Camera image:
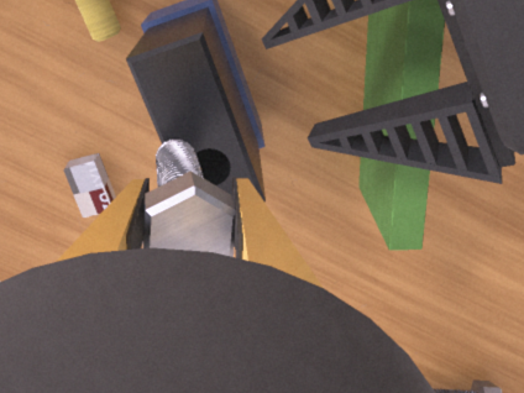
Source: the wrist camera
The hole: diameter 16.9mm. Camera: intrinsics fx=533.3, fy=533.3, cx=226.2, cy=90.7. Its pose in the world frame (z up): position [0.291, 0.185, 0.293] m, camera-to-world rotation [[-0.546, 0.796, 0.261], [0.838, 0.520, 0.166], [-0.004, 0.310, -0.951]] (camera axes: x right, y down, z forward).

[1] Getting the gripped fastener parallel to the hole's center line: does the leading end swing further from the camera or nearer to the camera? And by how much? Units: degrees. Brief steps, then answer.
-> Leading end at x=175, y=157
50 mm back along its center line: x=186, y=213
If it were straight, that would be at x=160, y=229
The difference has a component of 18.1 px nearer to the camera
At about 2.93 px/mm, that's 18.1 / 2.93 = 6.2 mm
Its back end leans asin(6.2 / 50) = 7° that way, so its leading end points further from the camera
=> nearer, 7°
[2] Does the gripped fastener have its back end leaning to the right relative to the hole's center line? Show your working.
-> Leading end at x=175, y=157
50 mm back along its center line: x=186, y=213
If it were straight, that would be at x=160, y=229
The difference has a component of 23.7 px to the right
At about 3.36 px/mm, that's 23.7 / 3.36 = 7.1 mm
Its back end leans asin(7.1 / 50) = 8° that way, so its leading end points to the left
=> yes
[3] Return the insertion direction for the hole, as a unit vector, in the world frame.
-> [0.00, 0.00, -1.00]
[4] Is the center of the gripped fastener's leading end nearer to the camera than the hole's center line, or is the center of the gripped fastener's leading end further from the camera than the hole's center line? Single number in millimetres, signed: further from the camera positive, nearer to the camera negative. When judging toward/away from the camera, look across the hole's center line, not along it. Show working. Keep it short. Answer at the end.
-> Leading end at x=175, y=157, hole at x=209, y=167
Gap along the axis ≈ 7.4 mm
Pushed straight in, it lands at x=177, y=150
Its miss has a component of 13.0 px nearer to the camera
Scale that way ≈ 2.26 px/mm
Offset = 13.0 / 2.26 = 5.8 mm
=> -5.8
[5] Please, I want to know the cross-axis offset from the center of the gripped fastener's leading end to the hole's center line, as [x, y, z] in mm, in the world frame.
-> [-0.5, 15.1, 0.0]
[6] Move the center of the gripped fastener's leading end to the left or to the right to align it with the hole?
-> right
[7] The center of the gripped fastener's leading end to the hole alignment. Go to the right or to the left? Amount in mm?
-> right, 13.9 mm
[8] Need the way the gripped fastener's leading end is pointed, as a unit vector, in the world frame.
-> [0.17, -0.08, -0.98]
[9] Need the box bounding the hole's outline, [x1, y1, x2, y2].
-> [189, 148, 230, 186]
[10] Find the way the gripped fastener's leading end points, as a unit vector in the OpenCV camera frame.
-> [-0.15, -0.21, 0.97]
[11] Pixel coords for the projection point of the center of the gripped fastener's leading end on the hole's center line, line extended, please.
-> x=209, y=176
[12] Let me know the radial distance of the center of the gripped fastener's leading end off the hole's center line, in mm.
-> 15.1 mm
